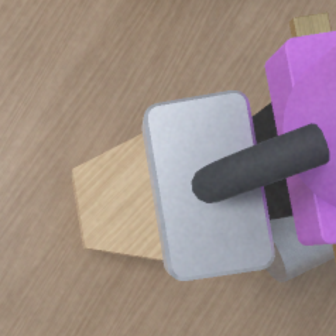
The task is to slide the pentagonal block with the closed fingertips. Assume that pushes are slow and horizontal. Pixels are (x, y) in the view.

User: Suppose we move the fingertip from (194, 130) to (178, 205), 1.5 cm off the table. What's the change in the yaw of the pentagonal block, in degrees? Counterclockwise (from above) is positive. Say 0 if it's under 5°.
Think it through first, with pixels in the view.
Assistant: In the view, it goes mostly down.
The center of mass is at (130, 202).
The push's line passes right of the center of mass.
Pushing down, right of the center of mass, turns it clockwise.
Answer: -36
